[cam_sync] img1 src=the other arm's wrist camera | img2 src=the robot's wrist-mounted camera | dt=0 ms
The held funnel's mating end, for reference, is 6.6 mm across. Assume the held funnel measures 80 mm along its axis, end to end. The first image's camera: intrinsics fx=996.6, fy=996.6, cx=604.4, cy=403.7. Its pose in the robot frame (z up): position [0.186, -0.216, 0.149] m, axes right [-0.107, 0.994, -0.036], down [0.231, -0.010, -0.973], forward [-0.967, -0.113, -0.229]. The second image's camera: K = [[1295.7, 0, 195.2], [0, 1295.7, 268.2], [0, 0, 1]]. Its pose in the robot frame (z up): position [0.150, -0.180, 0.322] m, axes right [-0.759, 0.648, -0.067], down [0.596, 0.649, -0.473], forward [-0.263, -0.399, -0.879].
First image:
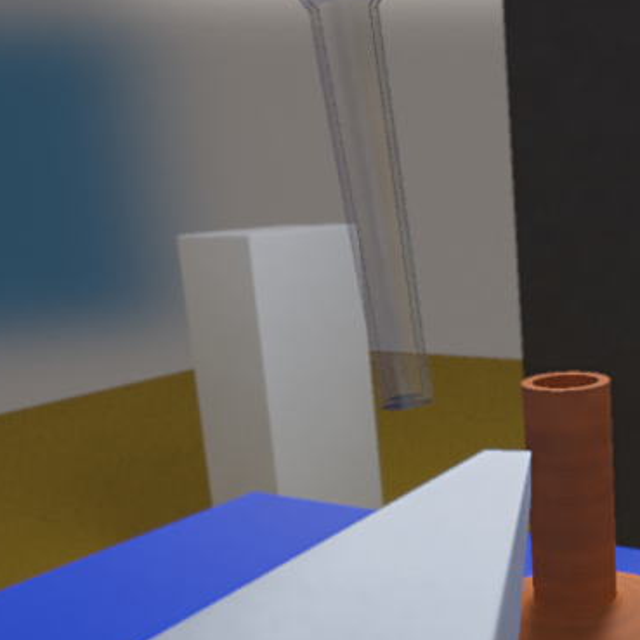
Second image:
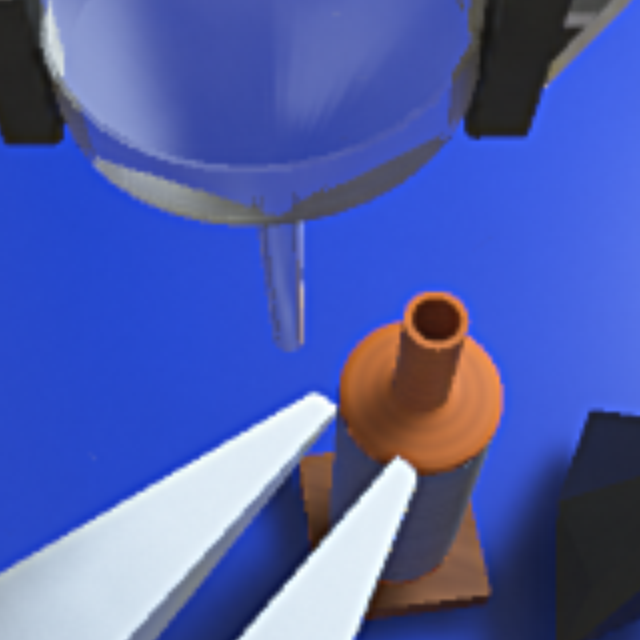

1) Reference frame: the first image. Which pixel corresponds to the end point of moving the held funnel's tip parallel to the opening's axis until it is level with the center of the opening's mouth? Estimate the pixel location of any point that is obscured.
[408, 425]
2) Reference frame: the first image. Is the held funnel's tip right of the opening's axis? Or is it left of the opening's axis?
left
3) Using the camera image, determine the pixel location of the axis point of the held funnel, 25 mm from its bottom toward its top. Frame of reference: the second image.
[281, 255]
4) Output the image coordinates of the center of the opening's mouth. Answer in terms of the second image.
[436, 319]
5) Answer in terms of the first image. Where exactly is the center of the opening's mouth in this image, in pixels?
[565, 381]
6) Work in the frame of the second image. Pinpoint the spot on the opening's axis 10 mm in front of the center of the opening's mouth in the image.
[442, 292]
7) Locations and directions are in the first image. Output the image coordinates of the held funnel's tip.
[406, 404]
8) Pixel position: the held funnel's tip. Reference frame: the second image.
[288, 337]
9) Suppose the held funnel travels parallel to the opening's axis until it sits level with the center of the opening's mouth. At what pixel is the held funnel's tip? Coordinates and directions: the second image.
[288, 343]
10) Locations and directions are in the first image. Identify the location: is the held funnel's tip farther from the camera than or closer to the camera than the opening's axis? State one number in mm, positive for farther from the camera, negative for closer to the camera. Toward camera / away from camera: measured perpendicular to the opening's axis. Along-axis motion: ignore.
-17.6
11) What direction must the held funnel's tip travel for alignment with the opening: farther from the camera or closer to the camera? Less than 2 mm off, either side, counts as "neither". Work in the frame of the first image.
farther
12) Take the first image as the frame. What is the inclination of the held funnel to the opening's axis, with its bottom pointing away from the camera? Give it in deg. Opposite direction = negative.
-2
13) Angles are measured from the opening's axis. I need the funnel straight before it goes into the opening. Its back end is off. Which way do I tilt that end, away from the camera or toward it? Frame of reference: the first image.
Toward the camera.
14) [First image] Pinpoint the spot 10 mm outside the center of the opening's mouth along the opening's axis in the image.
[561, 300]
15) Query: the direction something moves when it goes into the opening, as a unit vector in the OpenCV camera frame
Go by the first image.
[0.04, 0.97, 0.23]
